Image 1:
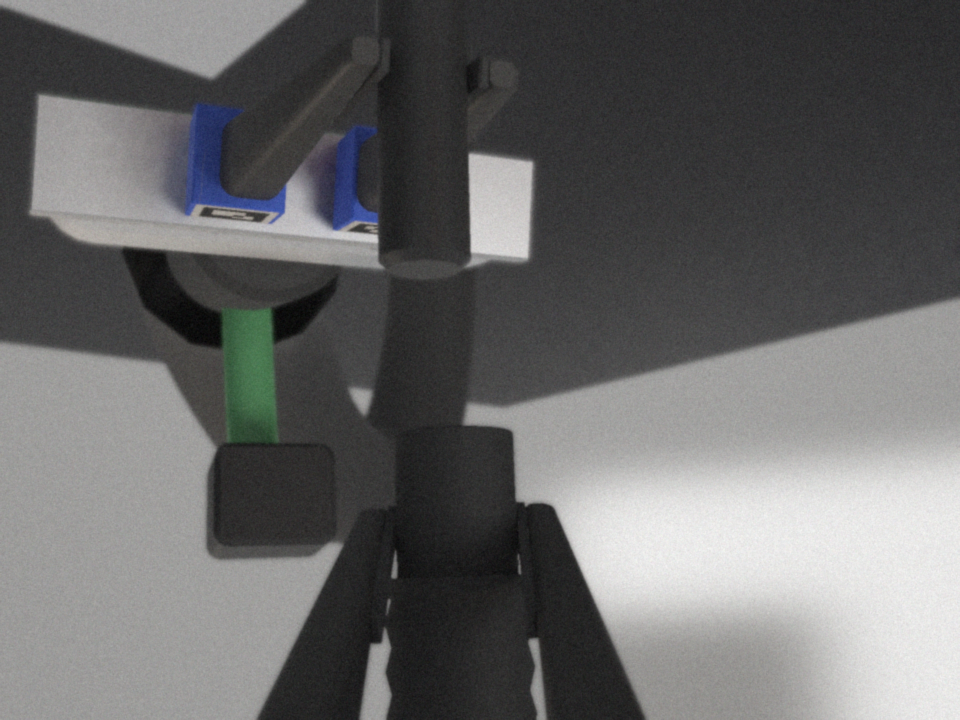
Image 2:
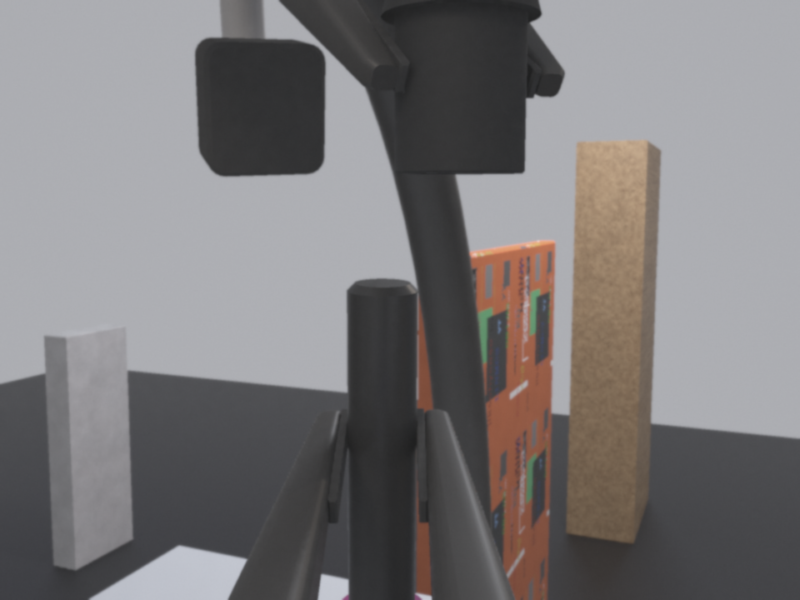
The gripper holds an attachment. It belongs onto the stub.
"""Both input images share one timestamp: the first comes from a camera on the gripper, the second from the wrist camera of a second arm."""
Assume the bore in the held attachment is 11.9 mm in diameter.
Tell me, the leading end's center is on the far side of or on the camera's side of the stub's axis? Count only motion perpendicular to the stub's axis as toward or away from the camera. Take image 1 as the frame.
far side

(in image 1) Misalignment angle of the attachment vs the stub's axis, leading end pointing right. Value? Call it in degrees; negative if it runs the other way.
0

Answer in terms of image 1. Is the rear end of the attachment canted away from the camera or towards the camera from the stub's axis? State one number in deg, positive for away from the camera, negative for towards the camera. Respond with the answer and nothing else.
-2

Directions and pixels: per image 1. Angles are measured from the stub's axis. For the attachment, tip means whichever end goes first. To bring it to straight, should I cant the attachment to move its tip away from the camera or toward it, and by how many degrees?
Tip toward the camera, 2°

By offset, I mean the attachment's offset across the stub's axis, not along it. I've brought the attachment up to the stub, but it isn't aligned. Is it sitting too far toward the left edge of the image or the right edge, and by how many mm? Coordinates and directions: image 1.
The right edge, 3.4 mm

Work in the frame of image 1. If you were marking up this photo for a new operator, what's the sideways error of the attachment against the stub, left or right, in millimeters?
Right, 3.4 mm
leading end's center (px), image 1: (453, 433)
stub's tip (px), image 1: (424, 270)
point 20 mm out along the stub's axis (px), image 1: (427, 432)
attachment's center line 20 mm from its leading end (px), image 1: (457, 576)
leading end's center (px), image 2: (459, 173)
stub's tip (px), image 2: (382, 282)
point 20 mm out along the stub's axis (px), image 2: (382, 156)
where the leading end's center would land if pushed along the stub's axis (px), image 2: (456, 307)
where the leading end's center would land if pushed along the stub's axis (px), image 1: (451, 311)
